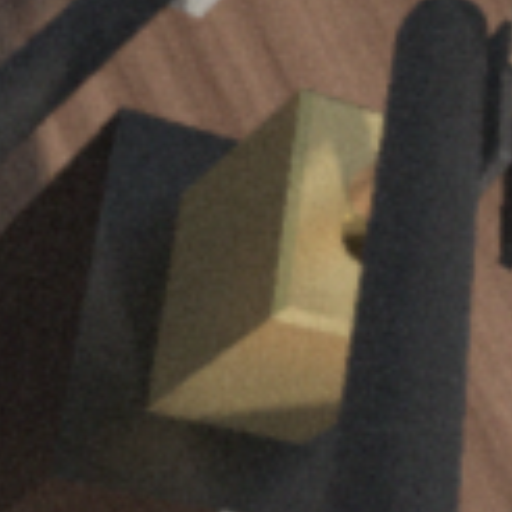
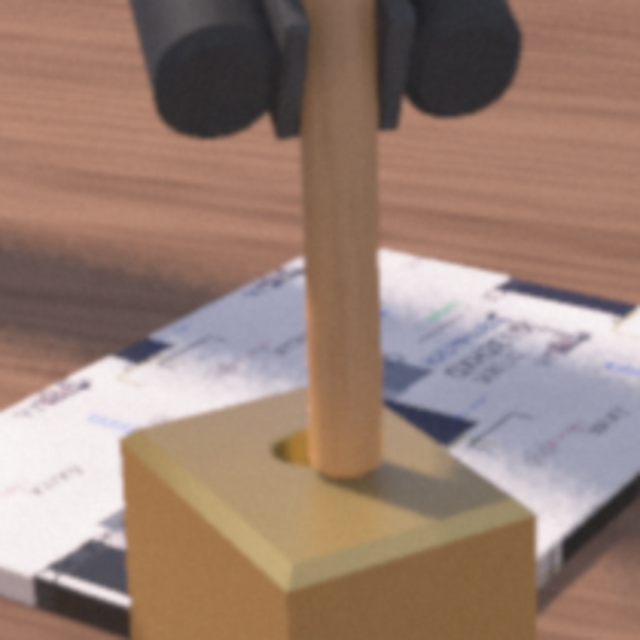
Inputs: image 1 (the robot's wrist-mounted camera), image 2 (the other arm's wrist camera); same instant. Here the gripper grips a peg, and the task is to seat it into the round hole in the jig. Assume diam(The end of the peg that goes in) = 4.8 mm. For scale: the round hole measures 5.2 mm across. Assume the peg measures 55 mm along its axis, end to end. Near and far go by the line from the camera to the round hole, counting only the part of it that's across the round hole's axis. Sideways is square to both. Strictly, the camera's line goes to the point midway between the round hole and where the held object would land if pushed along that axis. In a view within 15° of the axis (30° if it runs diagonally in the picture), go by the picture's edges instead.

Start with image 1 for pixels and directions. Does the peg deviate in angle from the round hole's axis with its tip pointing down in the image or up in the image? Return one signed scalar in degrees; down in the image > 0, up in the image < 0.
0
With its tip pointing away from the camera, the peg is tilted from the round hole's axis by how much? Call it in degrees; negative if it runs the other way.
0
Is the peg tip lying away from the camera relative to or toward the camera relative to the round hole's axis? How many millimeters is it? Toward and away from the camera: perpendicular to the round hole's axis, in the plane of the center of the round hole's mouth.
Away, 2.8 mm
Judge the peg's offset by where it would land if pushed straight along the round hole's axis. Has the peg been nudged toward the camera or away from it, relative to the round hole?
Away from it
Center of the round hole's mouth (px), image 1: (366, 237)
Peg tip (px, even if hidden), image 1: (367, 196)
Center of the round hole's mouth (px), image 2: (311, 446)
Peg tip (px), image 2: (347, 467)
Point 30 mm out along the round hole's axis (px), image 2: (298, 2)
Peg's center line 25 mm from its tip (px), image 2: (337, 94)
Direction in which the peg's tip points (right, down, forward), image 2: [0.00, 0.93, 0.36]
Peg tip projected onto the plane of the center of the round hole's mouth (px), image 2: (347, 469)
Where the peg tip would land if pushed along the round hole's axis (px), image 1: (367, 196)
